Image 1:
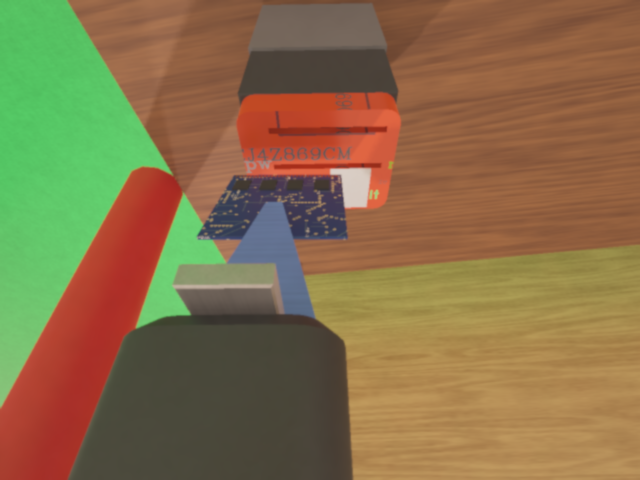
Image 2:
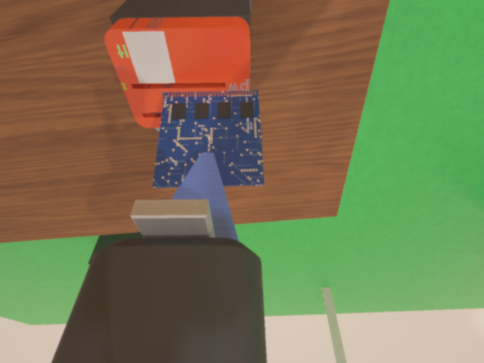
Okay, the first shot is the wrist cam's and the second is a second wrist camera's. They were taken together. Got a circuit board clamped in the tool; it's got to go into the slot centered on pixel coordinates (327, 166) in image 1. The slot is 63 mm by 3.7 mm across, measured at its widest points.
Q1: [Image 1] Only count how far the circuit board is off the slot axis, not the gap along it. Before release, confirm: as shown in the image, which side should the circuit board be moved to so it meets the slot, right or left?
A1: Right

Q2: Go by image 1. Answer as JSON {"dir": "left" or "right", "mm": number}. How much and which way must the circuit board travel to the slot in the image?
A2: {"dir": "right", "mm": 22.8}

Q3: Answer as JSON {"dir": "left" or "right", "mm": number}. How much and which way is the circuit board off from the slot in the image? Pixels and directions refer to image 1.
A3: {"dir": "left", "mm": 22.8}

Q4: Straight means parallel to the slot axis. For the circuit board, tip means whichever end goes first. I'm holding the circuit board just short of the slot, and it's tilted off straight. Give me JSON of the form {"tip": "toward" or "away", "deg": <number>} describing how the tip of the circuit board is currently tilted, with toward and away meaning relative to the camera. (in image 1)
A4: {"tip": "away", "deg": 17}

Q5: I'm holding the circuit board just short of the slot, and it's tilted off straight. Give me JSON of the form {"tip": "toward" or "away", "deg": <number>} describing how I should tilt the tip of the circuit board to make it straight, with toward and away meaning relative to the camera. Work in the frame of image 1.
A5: {"tip": "toward", "deg": 17}

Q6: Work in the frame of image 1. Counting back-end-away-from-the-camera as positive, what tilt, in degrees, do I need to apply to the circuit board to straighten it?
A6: 17 degrees

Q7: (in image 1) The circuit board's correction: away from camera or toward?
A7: Toward the camera.

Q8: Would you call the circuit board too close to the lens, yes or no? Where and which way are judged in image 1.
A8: No

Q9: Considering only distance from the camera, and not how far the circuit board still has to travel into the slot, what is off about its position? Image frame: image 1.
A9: It is too far from the camera

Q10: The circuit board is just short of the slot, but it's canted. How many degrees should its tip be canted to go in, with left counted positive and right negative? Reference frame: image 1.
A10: +2°

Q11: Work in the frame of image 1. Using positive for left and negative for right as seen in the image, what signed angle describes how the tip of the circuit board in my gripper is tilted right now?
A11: -2°

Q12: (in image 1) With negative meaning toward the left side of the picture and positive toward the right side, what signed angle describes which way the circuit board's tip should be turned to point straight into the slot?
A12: -2°
